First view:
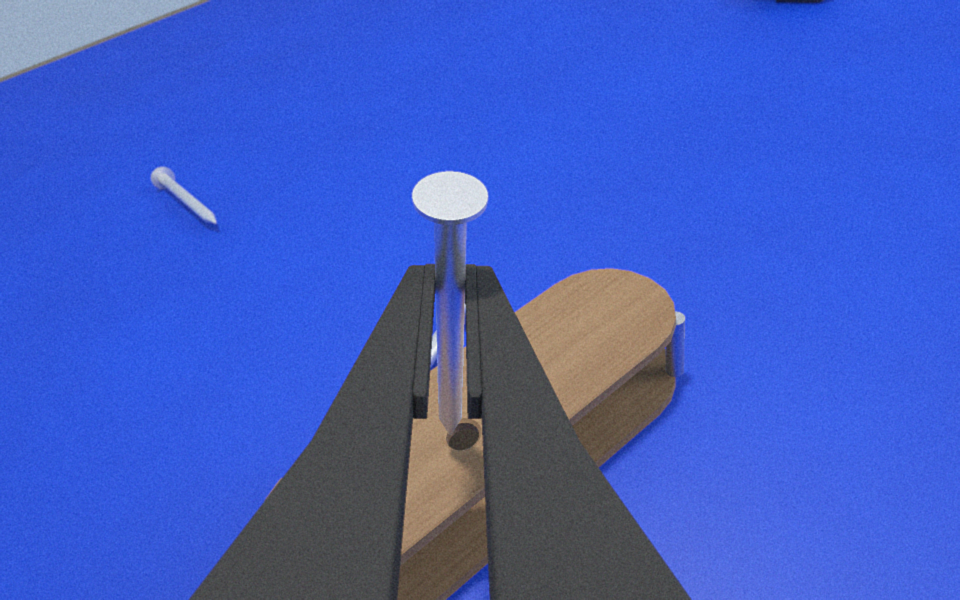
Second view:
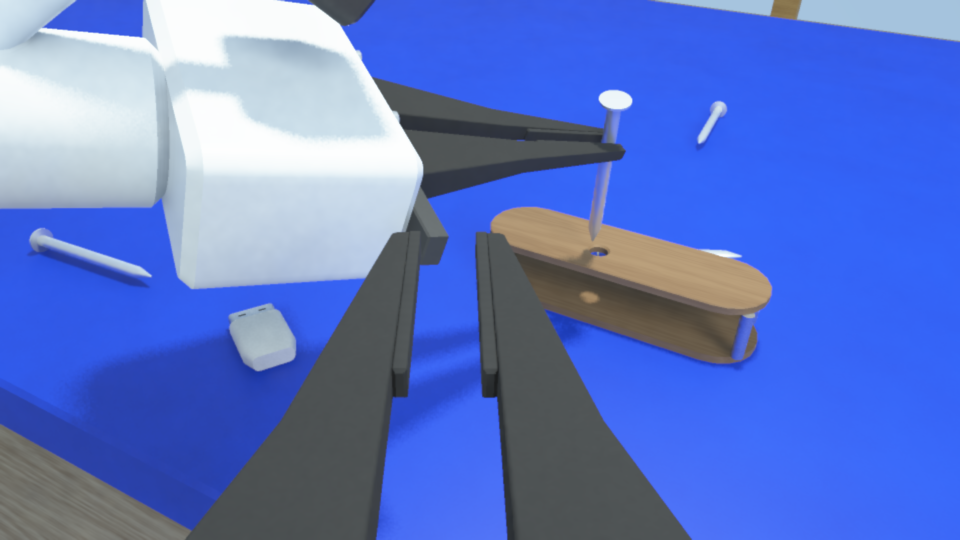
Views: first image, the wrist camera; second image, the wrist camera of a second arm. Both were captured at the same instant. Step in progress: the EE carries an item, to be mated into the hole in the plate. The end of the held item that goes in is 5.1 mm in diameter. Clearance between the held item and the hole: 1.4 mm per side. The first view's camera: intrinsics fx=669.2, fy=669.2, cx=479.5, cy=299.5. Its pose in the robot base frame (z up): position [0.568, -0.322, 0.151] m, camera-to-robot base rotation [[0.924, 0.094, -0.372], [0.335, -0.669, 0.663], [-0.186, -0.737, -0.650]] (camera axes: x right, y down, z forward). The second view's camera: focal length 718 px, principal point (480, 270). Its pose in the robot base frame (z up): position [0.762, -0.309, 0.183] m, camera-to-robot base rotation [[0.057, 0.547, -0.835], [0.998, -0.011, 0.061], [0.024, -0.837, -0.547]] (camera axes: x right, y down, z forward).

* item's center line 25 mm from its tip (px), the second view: (599, 195)
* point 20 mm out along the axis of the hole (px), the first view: (442, 377)
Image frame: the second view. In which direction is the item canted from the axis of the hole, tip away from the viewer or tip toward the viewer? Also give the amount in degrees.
14.2 degrees away
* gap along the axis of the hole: 4.2 mm
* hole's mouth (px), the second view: (598, 250)
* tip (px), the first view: (450, 433)
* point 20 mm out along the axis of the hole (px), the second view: (604, 208)
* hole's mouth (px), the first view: (461, 434)
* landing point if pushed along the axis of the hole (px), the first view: (454, 444)
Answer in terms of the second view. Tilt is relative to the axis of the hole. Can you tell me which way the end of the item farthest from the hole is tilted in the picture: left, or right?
Right
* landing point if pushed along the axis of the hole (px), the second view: (591, 249)
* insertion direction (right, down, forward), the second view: [-0.02, 0.84, 0.55]
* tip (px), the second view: (592, 240)
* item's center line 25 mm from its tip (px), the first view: (450, 368)
